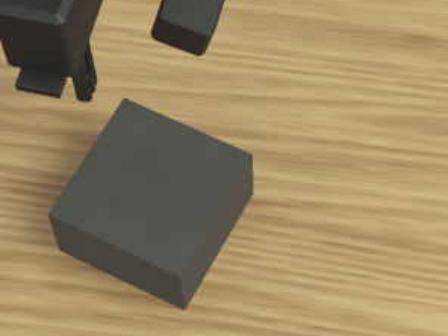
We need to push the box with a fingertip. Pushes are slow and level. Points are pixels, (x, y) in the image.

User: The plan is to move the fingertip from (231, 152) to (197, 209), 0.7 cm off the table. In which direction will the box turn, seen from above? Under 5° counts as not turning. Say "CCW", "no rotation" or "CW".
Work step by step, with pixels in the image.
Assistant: In the image, it goes mostly down.
The center of mass is at (154, 203). Projected to the push's height, it's at (156, 216).
The push's line passes right of the center of mass.
Pushing down, right of the center of mass, turns it clockwise.
Answer: CW
